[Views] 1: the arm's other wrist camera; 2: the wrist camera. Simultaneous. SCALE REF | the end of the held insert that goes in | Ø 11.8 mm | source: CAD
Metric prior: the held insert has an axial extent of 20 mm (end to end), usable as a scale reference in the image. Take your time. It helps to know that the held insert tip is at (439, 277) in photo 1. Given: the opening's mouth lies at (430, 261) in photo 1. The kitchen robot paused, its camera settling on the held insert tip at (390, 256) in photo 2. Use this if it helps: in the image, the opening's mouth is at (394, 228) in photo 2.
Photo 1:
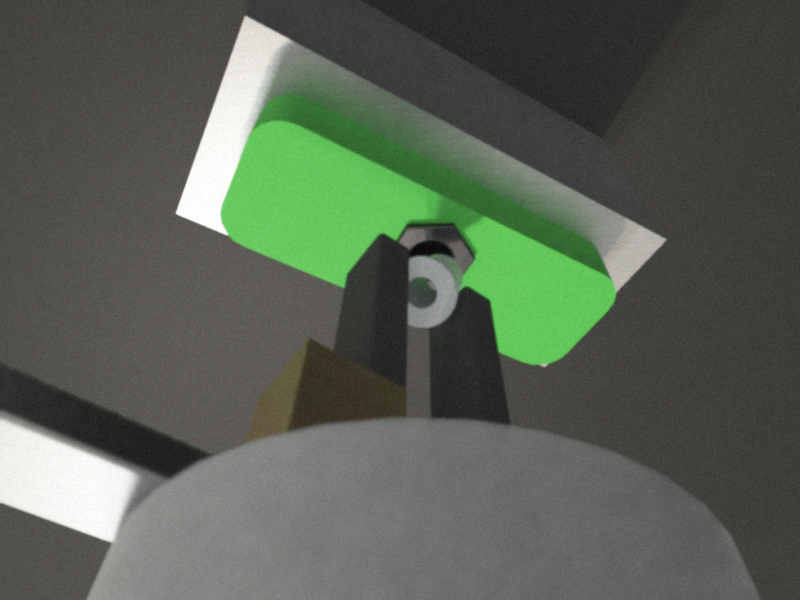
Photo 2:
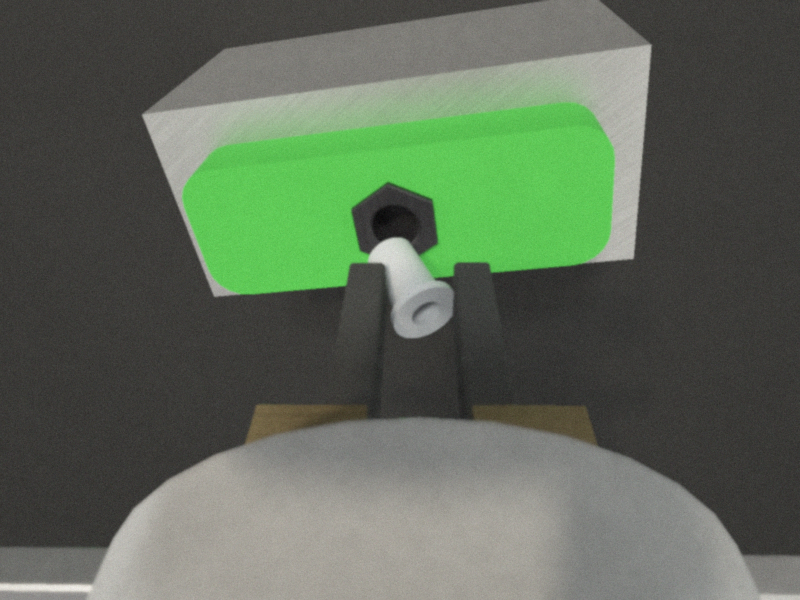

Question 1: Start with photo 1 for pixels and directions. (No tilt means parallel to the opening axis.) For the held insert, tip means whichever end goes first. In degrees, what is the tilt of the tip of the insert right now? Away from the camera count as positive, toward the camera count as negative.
+27°
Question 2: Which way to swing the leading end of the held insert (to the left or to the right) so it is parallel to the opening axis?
left
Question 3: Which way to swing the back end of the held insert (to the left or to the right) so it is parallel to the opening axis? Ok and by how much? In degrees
right, 13 degrees
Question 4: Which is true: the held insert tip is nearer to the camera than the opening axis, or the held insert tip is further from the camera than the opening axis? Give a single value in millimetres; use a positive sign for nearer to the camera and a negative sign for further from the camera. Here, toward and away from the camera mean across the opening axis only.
1.6
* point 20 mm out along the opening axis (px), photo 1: (433, 308)
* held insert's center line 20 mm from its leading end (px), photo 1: (421, 292)
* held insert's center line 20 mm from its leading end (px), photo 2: (425, 311)
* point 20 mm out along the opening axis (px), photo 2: (388, 269)
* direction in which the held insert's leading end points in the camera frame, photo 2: [-0.41, -0.67, 0.62]
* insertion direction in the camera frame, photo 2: [0.06, -0.58, 0.81]
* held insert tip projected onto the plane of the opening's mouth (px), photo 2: (393, 237)
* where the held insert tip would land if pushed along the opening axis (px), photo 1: (438, 255)
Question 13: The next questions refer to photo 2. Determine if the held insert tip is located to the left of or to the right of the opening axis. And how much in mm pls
left, 0.1 mm
